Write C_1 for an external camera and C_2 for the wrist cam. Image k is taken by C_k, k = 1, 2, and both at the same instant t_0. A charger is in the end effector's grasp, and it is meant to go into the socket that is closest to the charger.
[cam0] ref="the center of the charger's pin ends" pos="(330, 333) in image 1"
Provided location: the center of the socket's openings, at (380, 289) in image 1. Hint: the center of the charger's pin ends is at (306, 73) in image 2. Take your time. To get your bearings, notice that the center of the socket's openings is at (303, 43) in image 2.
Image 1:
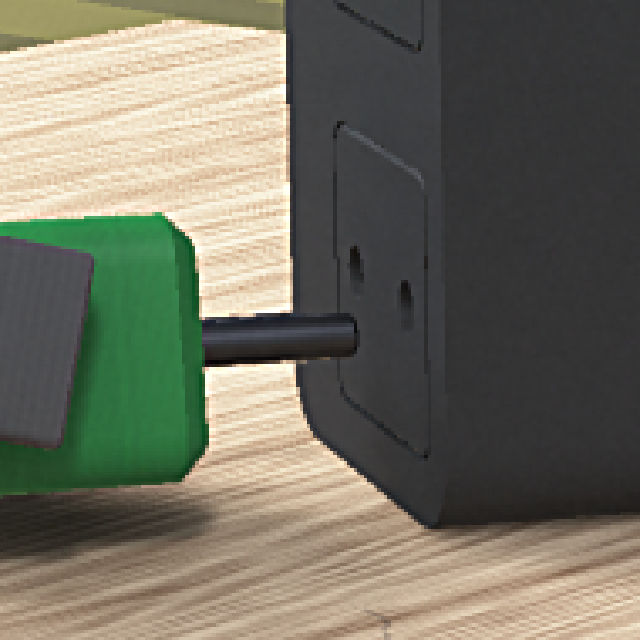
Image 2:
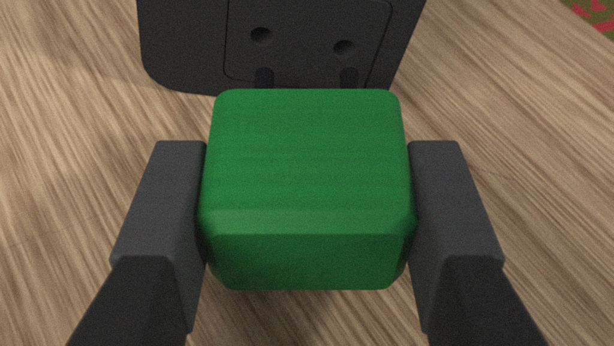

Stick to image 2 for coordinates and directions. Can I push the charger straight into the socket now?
Not yet. Twist the charger 10.5° clockwise, as seen from its back end. Shift the charger 0.1 cm left and 0.4 cm toward the camera. Then slide it straight in.
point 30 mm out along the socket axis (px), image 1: (77, 309)
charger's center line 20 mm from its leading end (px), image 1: (128, 347)
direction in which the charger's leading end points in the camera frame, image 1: [0.96, -0.09, 0.25]
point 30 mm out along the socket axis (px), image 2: (302, 143)
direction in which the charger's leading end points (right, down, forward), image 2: [0.00, -0.79, 0.61]
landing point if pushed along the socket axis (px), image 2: (306, 57)
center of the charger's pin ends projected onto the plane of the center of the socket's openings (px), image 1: (385, 330)
